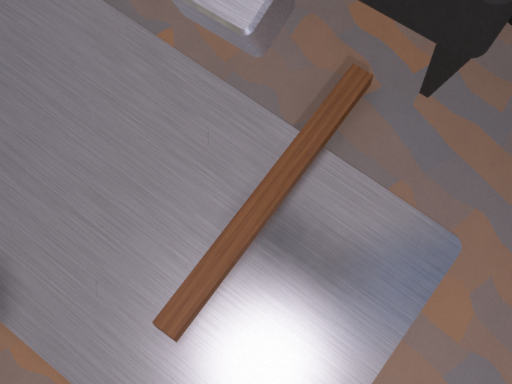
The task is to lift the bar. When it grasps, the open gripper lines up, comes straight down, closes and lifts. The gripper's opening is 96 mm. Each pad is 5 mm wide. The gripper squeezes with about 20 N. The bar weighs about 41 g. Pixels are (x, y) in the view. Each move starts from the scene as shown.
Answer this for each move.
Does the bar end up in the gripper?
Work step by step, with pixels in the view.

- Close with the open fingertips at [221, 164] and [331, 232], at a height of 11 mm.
Way in: clear.
The fingers overlap it by 3 mm from their tips.
Width at the pads: 18 mm
Once gripped, the pads press on it head-on.
Weight: about 41 g
Center of mass: [271, 192], 3 mm horizontally from the middle of where it's gripped
The pads can hold that.
Answer: Yes

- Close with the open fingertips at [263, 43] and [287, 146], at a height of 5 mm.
Way in: a finger hits the bar at [291, 142].
Answer: No
